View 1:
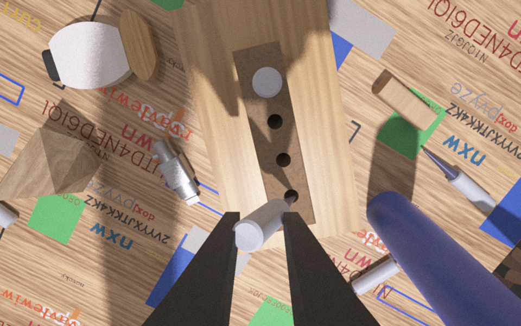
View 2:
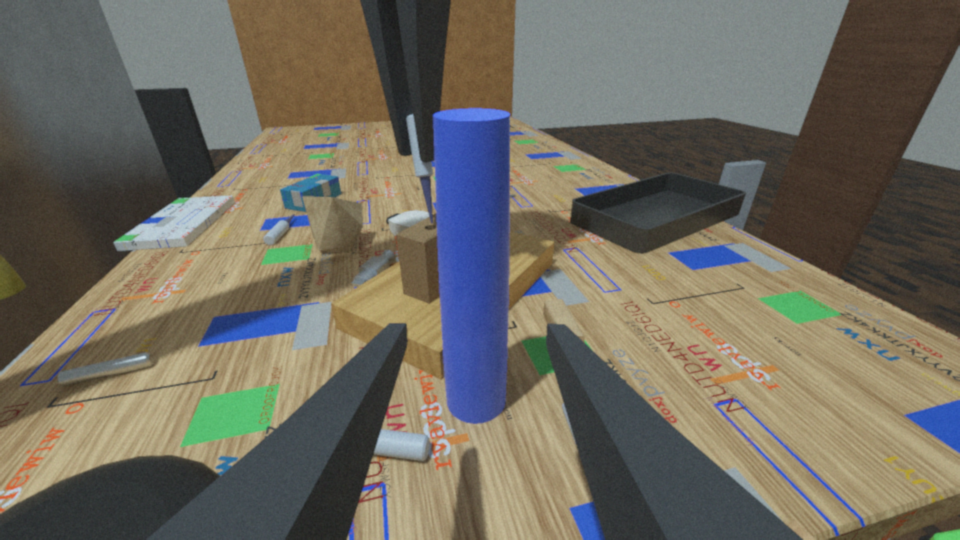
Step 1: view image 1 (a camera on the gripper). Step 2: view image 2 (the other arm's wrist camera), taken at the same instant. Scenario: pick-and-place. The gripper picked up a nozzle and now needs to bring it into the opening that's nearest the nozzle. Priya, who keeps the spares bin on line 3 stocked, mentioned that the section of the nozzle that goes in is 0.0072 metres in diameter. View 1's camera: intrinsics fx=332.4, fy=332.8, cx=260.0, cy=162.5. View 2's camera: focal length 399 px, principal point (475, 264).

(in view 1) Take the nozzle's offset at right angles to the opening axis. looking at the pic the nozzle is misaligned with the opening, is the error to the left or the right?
to the right
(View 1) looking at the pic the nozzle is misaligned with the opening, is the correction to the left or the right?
to the left
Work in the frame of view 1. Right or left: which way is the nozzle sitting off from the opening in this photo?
right
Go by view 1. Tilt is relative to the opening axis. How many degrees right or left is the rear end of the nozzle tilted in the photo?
16° left.
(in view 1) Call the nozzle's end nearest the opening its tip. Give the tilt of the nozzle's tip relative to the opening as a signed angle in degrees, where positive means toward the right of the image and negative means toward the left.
+16°
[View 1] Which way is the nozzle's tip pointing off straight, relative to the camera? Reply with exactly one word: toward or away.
away
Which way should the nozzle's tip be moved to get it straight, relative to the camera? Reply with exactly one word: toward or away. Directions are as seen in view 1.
toward
